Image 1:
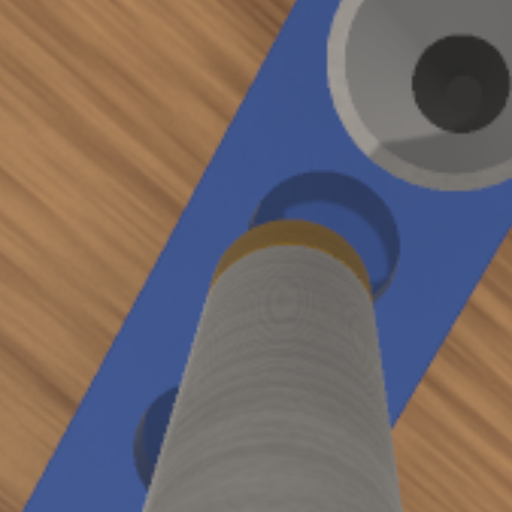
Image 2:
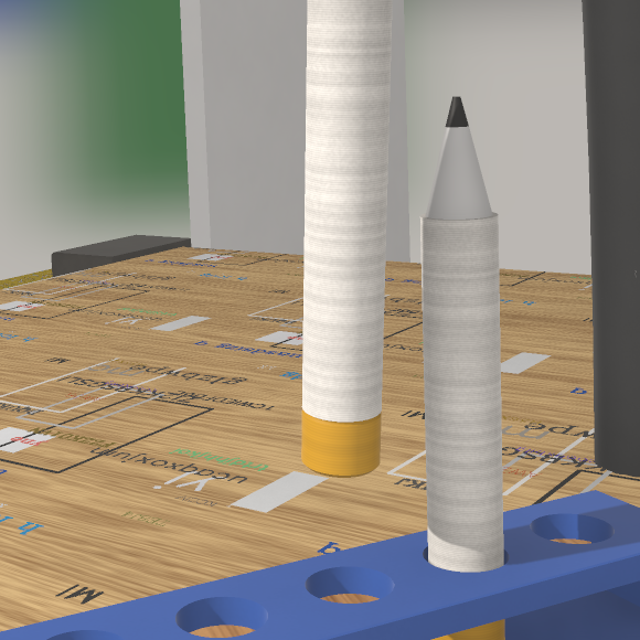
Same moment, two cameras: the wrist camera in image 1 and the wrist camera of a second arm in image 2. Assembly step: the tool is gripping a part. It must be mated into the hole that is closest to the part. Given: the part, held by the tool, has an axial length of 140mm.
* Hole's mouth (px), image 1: (323, 247)
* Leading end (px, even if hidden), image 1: (291, 295)
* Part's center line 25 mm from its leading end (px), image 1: (286, 361)
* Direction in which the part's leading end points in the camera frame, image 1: [-0.10, -0.26, 0.96]
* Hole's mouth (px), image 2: (349, 584)
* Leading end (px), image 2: (340, 463)
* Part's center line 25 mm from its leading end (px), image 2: (342, 362)
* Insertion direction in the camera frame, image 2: [0.05, 0.99, 0.12]
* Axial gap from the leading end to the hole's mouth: 29.7 mm
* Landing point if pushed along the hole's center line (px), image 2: (344, 583)
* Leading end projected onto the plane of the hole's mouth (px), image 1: (313, 247)

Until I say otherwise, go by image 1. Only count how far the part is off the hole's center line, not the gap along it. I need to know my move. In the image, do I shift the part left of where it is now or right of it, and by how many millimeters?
Right of it, 1.3 mm

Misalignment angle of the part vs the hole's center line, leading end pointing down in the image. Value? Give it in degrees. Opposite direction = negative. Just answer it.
-3

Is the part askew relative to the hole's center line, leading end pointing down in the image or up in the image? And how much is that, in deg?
3° up

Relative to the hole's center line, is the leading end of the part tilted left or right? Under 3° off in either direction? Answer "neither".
Left

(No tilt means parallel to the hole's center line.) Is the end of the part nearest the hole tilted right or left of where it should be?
left
